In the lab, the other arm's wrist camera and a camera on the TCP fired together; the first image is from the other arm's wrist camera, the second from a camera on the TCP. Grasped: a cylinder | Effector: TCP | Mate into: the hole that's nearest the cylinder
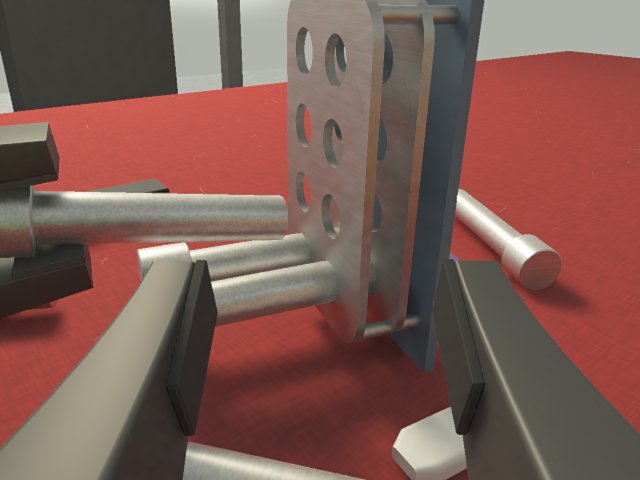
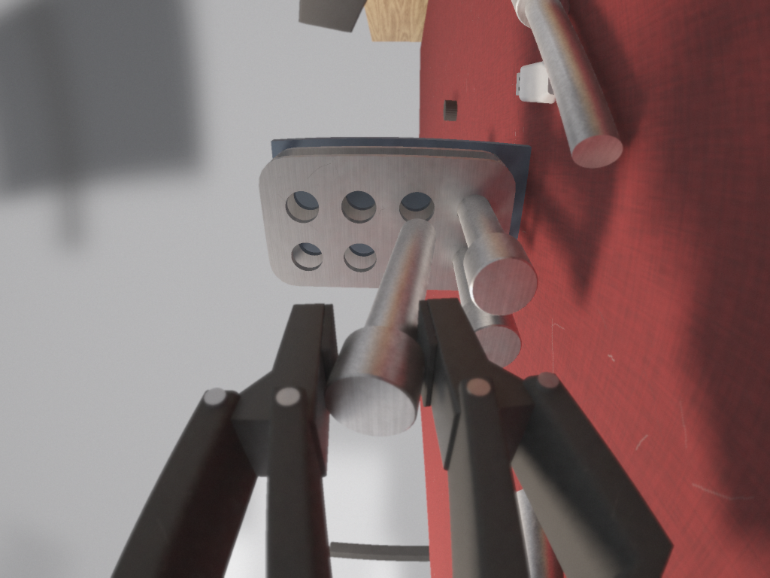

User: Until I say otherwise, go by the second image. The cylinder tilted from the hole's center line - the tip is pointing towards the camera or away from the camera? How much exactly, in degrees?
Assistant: away, 1°
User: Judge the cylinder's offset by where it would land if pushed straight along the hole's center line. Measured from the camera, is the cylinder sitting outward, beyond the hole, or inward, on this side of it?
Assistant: Outward
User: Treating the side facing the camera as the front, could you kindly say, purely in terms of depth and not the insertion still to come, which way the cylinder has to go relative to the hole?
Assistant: Toward the front
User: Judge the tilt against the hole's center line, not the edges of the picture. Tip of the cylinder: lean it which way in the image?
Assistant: Left
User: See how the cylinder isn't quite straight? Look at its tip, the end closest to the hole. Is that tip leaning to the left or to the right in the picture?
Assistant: Right
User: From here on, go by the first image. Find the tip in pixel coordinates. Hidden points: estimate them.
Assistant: [279, 217]
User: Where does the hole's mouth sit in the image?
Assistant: [330, 216]
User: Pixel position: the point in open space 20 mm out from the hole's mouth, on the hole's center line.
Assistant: [275, 224]
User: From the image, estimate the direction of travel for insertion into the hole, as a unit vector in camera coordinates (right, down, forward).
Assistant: [0.91, -0.15, 0.38]
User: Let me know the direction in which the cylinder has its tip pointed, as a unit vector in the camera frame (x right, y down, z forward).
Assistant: [0.90, -0.01, 0.44]
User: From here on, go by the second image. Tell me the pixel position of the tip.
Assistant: [418, 235]
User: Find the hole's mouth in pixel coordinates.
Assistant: [416, 208]
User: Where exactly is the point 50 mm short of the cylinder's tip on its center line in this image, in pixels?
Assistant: [398, 305]
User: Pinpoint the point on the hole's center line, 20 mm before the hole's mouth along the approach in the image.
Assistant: [418, 227]
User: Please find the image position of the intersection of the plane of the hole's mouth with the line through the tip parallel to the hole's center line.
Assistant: [416, 219]
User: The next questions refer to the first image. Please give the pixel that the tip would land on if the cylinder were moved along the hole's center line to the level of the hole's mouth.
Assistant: [324, 211]
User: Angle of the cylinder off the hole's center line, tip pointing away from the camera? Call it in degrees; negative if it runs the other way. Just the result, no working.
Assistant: 4
